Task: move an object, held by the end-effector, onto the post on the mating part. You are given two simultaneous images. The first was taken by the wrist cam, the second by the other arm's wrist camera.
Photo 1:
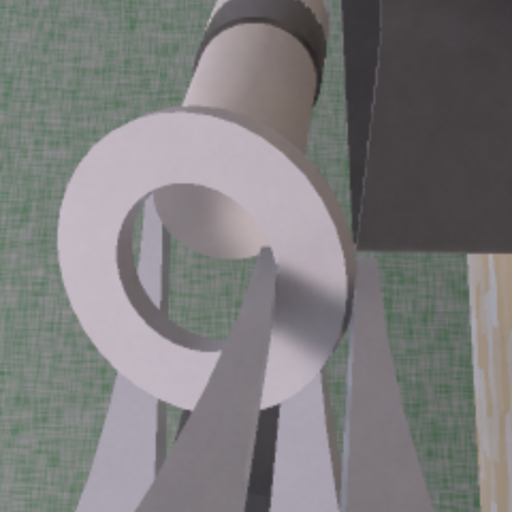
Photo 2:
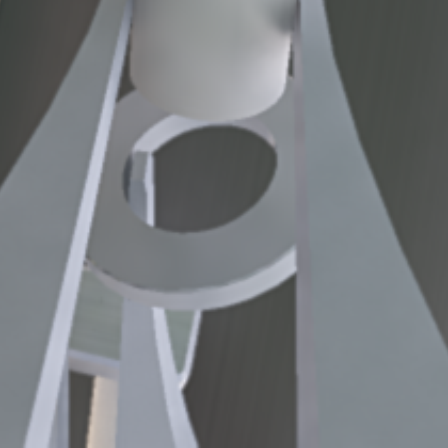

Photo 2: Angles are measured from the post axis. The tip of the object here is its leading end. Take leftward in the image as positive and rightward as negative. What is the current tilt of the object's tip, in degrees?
17°
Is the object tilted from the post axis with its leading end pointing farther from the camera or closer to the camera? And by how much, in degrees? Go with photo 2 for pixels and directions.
11° closer
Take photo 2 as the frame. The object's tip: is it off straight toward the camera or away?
Toward, by 11°.
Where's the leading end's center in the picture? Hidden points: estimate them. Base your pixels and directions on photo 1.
(208, 258)
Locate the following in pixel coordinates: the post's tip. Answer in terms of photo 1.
(225, 197)
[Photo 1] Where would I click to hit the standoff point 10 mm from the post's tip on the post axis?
(215, 235)
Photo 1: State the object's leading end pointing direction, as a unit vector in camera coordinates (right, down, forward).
[0.39, -0.29, 0.88]
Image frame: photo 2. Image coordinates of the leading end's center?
(198, 165)
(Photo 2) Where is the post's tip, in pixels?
(207, 72)
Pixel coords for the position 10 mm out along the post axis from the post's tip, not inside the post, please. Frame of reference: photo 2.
(201, 132)
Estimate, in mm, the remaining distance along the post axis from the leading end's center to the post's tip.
15.8 mm
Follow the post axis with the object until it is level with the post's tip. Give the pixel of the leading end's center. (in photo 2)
(207, 71)
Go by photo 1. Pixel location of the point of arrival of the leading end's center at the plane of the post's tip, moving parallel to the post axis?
(225, 197)
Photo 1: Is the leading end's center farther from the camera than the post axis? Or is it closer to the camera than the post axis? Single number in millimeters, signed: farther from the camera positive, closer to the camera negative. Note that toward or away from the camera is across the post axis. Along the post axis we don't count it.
-0.1
